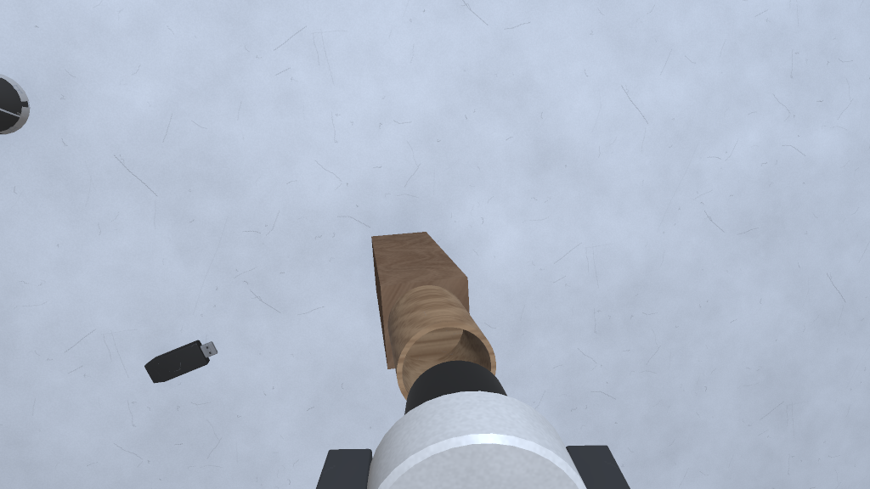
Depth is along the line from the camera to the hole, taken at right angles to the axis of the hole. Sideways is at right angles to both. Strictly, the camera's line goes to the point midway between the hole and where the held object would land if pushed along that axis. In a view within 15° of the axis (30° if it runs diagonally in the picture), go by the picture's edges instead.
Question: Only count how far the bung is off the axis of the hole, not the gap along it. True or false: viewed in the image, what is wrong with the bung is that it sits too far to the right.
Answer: False
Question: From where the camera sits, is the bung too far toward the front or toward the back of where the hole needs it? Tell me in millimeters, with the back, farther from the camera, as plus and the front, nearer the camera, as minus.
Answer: -6.0 mm
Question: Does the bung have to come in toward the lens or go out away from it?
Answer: out
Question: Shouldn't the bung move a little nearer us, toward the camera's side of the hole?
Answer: No
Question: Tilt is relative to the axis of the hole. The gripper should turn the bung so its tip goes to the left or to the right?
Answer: So the tip goes to the left.
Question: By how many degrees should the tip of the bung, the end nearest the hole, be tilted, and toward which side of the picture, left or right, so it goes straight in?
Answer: 6° to the left
